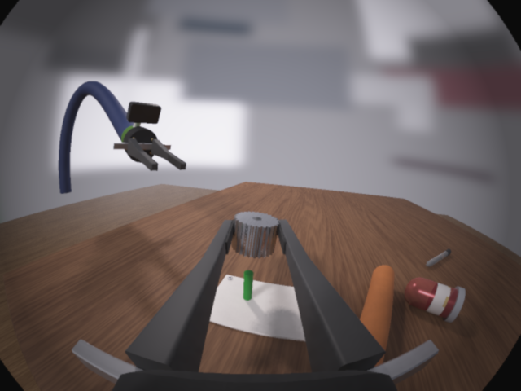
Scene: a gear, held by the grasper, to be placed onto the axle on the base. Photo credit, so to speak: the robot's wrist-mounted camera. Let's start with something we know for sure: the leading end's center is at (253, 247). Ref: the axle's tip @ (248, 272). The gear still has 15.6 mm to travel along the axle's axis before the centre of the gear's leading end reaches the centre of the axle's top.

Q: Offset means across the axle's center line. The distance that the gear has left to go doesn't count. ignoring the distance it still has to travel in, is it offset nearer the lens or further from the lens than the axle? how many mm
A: further from the lens, 11.4 mm

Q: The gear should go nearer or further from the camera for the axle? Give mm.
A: Nearer, 11.4 mm.

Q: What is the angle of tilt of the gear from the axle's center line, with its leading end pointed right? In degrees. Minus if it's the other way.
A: -4

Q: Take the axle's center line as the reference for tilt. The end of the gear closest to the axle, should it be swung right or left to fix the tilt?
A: It should be swung right.

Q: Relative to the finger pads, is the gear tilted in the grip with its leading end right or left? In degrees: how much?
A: left, 8°

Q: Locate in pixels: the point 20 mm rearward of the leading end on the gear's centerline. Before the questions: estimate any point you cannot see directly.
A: (256, 222)

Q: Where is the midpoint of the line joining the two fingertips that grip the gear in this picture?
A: (255, 224)

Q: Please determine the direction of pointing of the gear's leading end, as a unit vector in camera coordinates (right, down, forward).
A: [-0.13, 0.97, 0.19]

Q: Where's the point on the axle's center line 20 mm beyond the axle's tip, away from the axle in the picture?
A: (250, 249)

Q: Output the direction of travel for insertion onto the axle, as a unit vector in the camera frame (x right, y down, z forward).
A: [-0.05, 0.98, 0.19]

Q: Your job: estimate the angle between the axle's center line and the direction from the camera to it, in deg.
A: 55°

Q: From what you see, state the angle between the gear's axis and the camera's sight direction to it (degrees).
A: 62°

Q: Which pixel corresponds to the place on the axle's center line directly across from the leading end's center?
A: (249, 254)

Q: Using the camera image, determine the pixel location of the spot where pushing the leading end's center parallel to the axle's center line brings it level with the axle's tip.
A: (252, 264)
